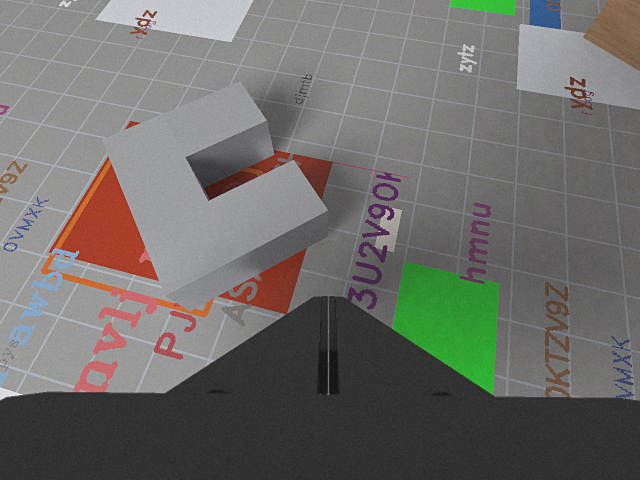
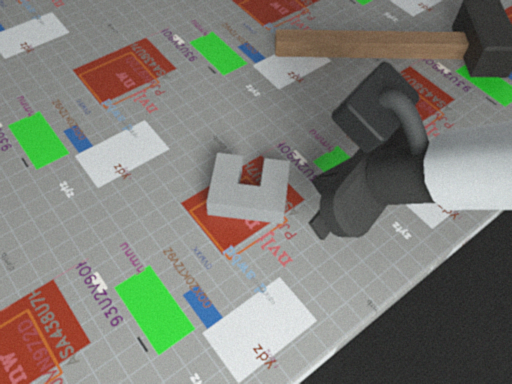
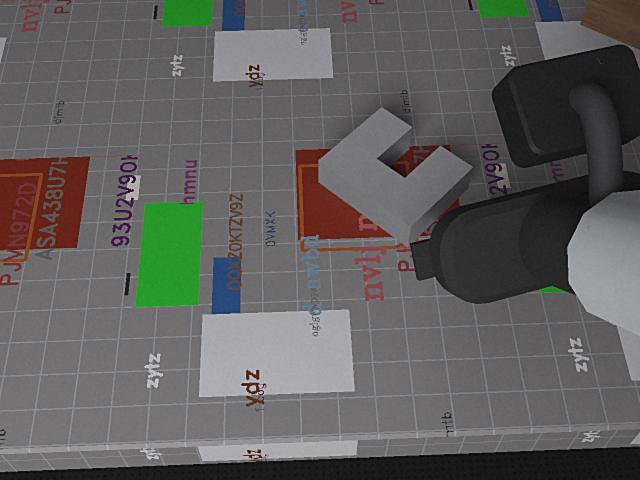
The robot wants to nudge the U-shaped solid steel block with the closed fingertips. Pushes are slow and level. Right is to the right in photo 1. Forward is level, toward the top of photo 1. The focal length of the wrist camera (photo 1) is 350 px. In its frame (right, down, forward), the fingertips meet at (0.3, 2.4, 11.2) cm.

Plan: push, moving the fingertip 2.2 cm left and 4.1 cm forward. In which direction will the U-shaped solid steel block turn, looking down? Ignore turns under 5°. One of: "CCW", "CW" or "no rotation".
CCW

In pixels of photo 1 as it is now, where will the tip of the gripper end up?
(268, 204)

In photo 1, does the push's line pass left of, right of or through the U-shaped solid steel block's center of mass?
Right of it
